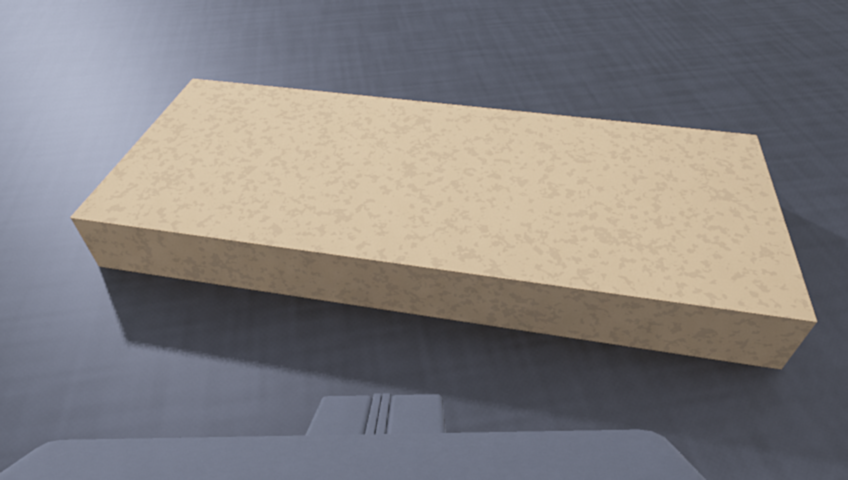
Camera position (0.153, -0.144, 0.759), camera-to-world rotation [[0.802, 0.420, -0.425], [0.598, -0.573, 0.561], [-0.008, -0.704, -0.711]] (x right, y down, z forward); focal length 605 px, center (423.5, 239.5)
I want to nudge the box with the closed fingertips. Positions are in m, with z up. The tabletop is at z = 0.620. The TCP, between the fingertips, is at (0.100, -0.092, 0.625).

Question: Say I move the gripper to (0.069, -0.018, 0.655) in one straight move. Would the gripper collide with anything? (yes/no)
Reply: yes
